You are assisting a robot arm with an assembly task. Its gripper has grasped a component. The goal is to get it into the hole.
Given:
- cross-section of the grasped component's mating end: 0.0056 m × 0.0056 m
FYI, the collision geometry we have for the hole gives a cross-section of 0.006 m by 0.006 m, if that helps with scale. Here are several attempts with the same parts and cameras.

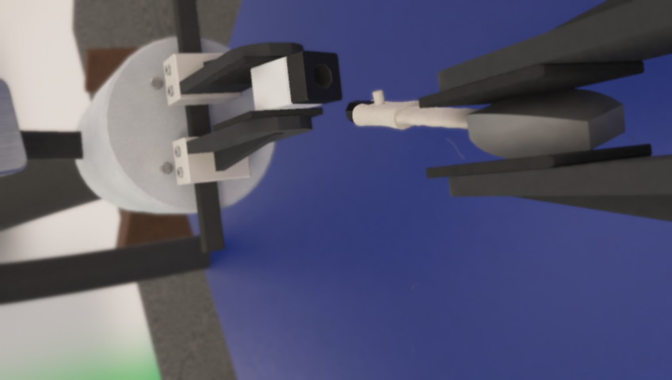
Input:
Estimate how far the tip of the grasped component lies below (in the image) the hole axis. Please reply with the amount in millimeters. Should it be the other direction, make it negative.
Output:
+11.1

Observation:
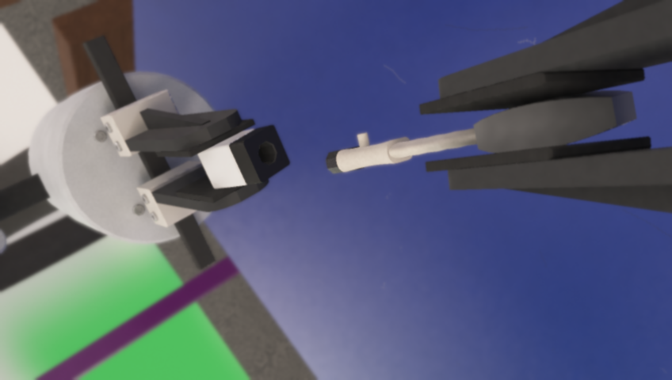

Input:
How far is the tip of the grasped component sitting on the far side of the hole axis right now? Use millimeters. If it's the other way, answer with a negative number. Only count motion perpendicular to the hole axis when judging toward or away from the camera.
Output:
-3.8

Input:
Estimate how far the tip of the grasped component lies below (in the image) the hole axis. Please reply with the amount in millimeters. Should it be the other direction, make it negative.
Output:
+5.4

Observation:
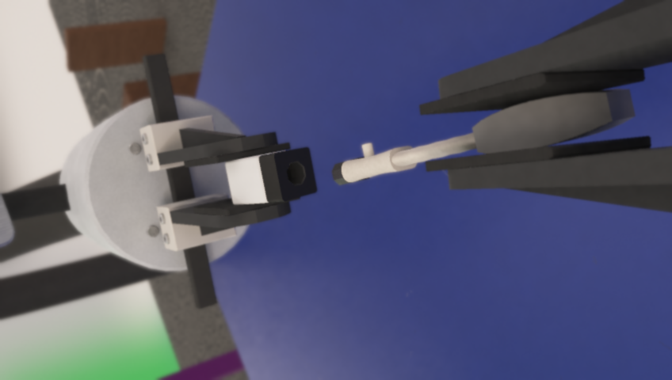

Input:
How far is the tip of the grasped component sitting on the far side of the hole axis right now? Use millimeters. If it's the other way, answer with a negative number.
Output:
-0.5

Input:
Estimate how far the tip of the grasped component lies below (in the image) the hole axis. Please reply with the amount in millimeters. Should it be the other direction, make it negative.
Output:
+1.5

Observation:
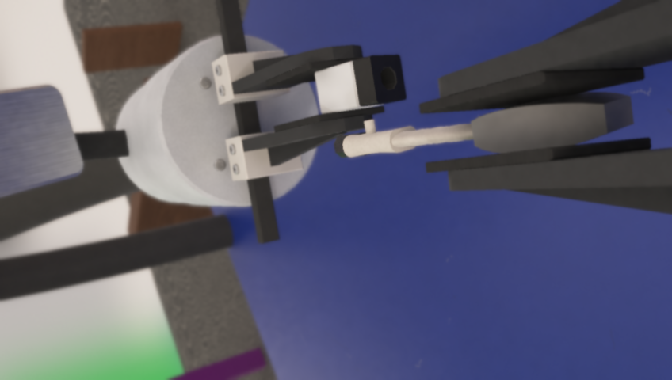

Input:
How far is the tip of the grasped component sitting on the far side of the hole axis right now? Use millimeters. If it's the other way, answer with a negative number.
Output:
-25.7

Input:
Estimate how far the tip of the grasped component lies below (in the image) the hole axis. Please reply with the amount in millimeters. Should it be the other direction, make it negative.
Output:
+15.4
